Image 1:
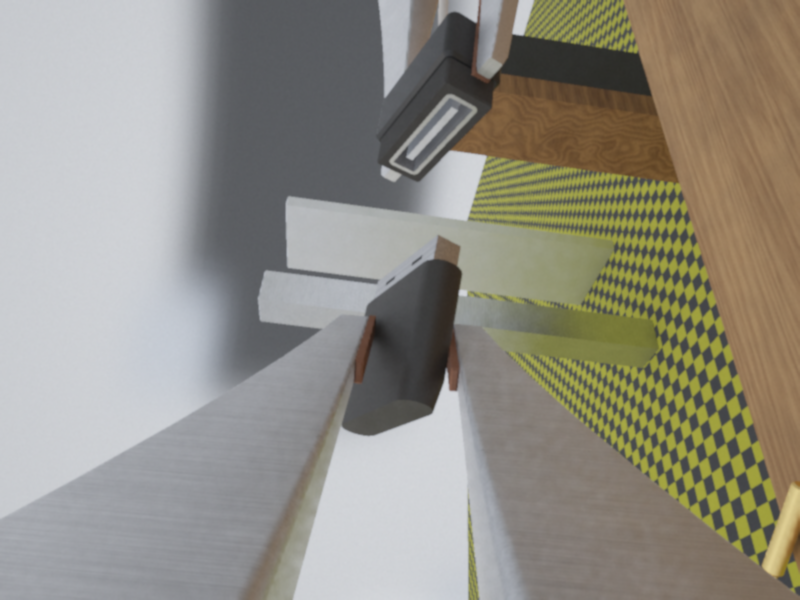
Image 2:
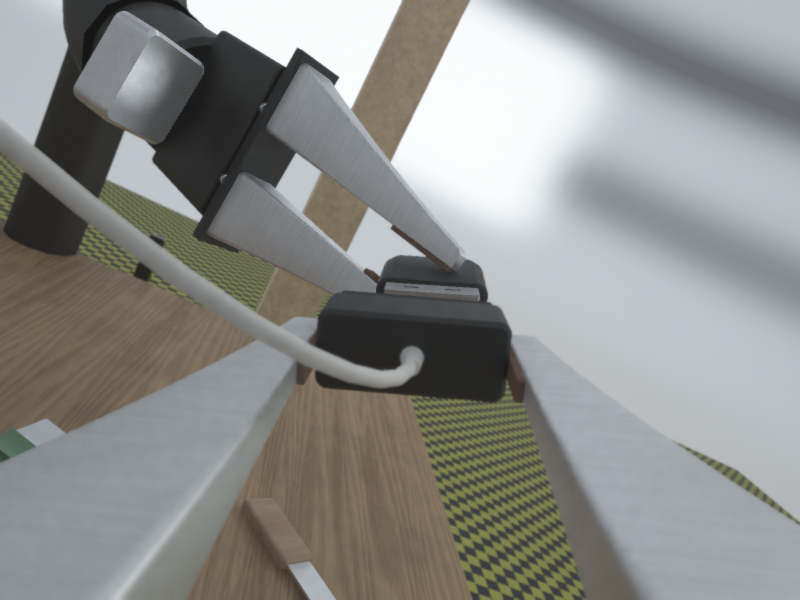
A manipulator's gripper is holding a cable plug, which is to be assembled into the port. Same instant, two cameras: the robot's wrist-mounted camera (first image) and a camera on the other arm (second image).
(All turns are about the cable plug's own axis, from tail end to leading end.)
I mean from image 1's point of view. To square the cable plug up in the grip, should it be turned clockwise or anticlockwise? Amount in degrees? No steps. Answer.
anticlockwise, 29 deg
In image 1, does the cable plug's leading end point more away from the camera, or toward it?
away
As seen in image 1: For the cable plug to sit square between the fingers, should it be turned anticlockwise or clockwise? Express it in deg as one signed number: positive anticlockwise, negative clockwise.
29
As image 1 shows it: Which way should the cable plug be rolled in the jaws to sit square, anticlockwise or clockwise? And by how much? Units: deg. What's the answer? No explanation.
anticlockwise, 29 deg
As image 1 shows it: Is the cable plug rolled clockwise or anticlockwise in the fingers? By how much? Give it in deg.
clockwise, 29 deg
